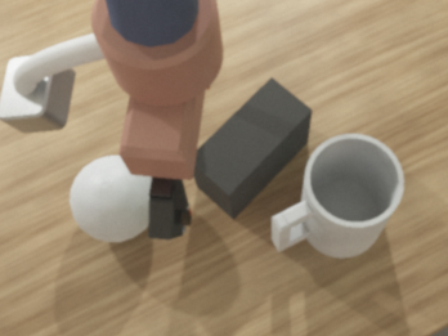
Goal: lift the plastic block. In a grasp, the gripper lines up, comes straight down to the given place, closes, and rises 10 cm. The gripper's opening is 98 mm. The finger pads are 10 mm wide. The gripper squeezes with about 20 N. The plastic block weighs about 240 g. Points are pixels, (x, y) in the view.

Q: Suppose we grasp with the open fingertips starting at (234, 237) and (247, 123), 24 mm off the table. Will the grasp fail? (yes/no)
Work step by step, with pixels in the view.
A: Way in: a finger hits the plastic block at (247, 100).
Answer: yes
